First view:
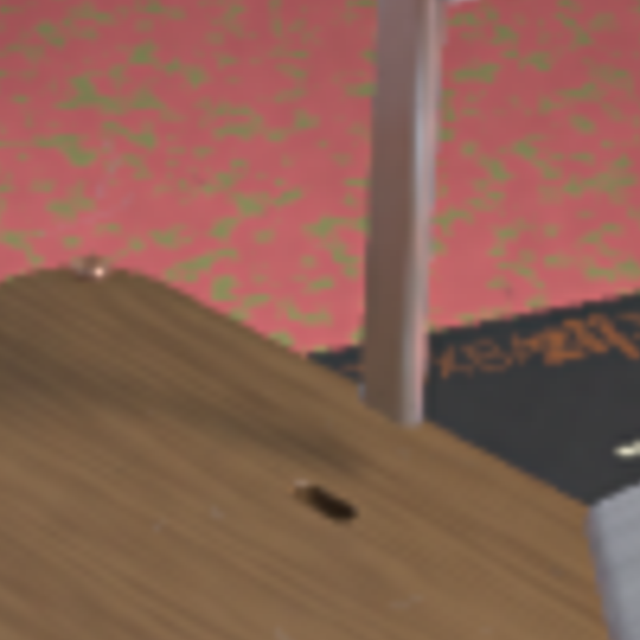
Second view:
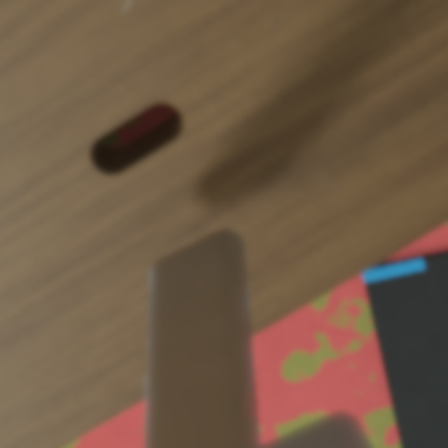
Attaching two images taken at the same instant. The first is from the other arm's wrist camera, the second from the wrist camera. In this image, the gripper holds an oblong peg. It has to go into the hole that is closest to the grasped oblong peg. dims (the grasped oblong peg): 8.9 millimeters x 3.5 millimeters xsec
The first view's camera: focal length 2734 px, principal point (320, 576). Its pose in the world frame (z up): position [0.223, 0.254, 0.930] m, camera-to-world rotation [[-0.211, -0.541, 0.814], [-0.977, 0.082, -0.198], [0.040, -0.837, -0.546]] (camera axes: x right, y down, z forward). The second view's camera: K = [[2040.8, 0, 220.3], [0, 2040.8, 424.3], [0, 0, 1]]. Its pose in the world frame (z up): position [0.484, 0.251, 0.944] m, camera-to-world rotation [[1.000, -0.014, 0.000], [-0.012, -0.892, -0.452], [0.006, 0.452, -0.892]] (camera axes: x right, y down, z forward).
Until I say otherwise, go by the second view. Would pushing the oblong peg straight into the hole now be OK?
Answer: Not yet. Twist the oblong peg 6 degrees counterclockwise, as seen from its back end. Move the oblong peg 5.8 mm left and 8.0 mm to the near side. Then push it straight in.
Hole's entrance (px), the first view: (324, 501)
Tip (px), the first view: (390, 409)
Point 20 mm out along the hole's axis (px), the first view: (331, 344)
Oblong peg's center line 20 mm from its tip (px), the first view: (398, 248)
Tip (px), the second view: (197, 261)
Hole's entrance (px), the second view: (137, 139)
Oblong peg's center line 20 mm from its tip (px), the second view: (199, 356)
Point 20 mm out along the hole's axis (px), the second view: (129, 220)
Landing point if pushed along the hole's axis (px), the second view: (197, 226)
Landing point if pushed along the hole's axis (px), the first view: (386, 472)
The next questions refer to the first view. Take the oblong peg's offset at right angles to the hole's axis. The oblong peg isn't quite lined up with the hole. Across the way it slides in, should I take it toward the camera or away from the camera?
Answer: toward
